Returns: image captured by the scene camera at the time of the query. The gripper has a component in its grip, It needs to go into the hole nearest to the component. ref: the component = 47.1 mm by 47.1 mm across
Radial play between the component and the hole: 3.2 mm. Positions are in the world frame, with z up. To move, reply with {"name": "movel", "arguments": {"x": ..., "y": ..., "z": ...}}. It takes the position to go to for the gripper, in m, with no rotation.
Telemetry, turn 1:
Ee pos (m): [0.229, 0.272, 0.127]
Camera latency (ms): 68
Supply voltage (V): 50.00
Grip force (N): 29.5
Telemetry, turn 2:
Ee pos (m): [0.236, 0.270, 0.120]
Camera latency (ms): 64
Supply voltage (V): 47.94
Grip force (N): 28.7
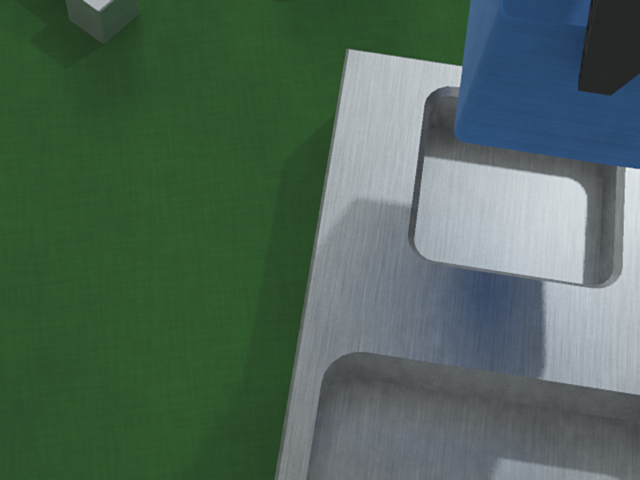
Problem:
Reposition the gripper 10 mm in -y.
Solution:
{"name": "movel", "arguments": {"x": 0.236, "y": 0.260, "z": 0.120}}
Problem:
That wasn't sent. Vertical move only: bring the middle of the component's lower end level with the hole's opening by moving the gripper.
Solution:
{"name": "movel", "arguments": {"x": 0.236, "y": 0.270, "z": 0.074}}
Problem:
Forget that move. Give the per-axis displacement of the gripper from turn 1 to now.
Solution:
[0.007, -0.002, -0.007]
